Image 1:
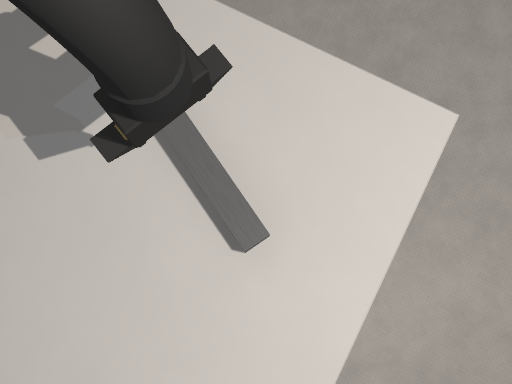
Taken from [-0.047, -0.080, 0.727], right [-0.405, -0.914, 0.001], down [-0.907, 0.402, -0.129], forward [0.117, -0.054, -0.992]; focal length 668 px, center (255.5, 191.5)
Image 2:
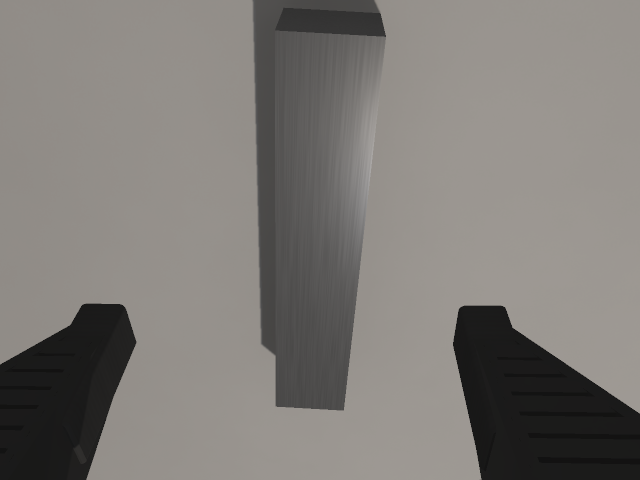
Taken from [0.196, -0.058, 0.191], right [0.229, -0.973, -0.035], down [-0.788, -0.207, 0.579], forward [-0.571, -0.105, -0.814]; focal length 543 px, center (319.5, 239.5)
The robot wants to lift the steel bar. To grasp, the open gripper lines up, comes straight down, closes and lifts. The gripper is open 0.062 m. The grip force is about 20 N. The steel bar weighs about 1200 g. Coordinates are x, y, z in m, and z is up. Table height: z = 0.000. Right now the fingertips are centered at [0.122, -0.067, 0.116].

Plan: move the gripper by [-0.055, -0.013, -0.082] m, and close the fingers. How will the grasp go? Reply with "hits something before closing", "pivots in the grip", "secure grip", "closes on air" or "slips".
closes on air

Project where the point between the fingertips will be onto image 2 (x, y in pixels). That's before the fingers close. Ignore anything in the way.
[313, 279]

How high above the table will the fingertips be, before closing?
0.034 m
